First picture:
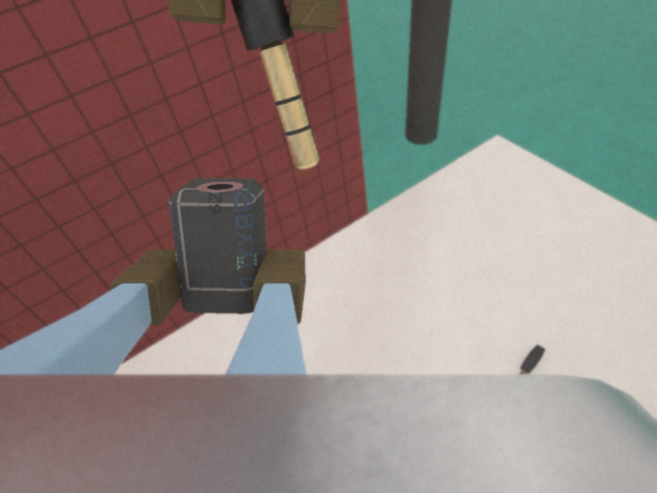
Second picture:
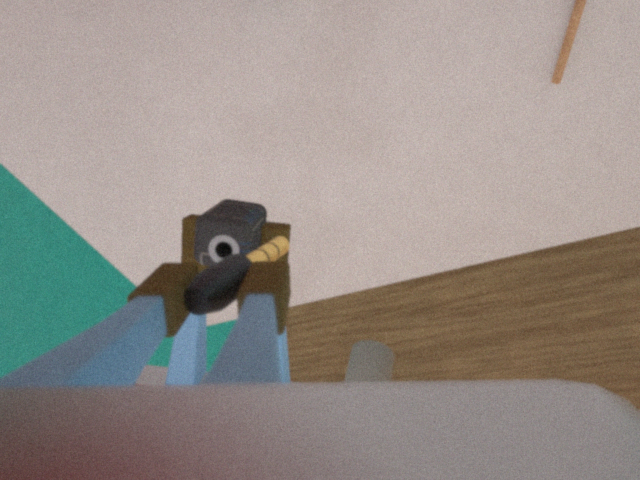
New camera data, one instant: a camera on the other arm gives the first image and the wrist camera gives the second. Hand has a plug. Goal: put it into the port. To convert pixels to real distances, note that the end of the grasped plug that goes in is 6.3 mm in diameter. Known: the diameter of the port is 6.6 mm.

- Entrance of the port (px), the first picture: (220, 186)
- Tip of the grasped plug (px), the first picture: (308, 166)
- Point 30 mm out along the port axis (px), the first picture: (209, 56)
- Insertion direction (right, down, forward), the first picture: [0.00, 0.94, 0.35]
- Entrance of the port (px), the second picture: (223, 250)
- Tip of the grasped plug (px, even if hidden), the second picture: (282, 244)
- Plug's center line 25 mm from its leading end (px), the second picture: (247, 267)
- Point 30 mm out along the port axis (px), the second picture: (196, 279)
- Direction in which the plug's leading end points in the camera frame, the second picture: [0.34, -0.26, 0.90]
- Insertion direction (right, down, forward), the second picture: [0.07, -0.27, 0.96]
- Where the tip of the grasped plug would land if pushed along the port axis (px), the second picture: (283, 241)
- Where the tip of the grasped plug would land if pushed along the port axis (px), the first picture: (308, 181)
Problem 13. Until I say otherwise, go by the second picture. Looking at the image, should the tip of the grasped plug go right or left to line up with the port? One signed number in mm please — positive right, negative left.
-22.1
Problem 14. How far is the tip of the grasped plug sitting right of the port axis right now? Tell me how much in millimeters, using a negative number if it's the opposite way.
+22.1
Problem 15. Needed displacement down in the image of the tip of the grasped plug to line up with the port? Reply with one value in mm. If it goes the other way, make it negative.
+3.8
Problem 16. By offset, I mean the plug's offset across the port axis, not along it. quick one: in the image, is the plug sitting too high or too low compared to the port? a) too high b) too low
a
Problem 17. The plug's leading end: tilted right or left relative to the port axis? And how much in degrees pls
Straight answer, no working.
16° right
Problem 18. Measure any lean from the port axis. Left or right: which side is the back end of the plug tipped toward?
Left
